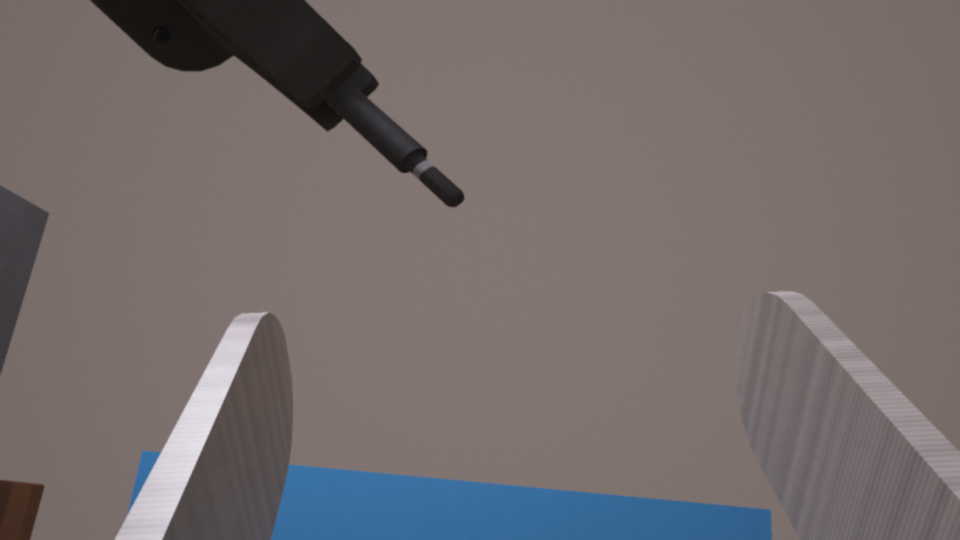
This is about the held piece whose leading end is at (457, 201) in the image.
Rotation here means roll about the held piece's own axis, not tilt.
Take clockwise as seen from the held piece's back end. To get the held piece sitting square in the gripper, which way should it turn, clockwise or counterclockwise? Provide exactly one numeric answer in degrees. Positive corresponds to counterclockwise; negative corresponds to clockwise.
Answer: -15
